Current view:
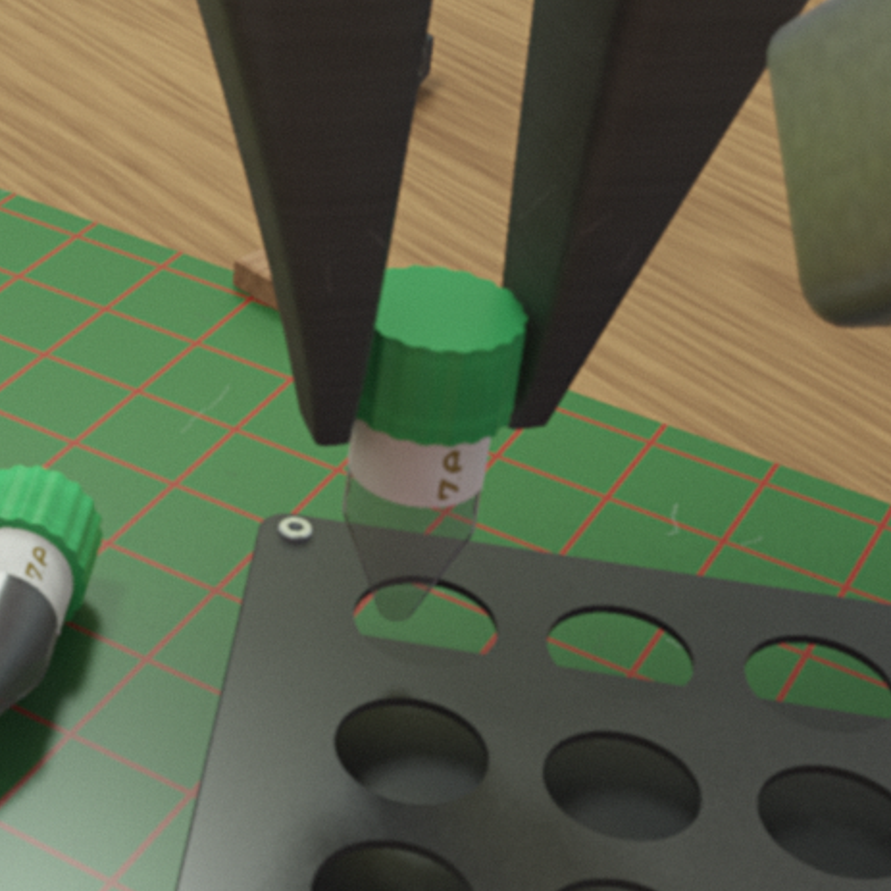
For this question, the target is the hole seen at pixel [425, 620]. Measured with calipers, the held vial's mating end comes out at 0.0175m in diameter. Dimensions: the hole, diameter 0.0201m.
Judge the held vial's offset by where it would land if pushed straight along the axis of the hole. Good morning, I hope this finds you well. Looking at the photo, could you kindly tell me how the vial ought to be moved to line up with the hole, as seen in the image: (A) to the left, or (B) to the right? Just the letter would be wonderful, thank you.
B

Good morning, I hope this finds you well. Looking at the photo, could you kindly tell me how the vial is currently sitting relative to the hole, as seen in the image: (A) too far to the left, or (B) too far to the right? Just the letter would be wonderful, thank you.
A

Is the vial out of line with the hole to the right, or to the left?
left

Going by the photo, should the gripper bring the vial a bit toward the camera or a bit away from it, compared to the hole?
A bit away from the camera, 11.0 mm.

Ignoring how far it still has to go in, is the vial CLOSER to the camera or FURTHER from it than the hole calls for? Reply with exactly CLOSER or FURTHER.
CLOSER
